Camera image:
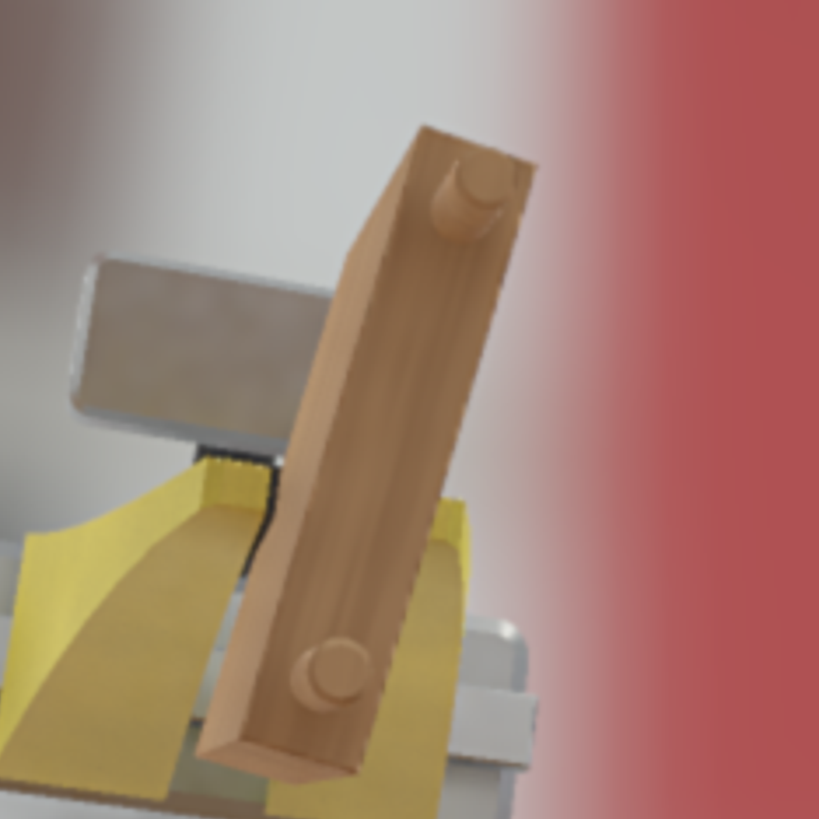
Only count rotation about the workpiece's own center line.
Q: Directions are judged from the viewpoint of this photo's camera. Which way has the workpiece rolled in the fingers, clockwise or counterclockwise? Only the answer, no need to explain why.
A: Clockwise
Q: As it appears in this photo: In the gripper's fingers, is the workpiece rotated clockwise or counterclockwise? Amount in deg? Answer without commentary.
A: Clockwise, 8.3°
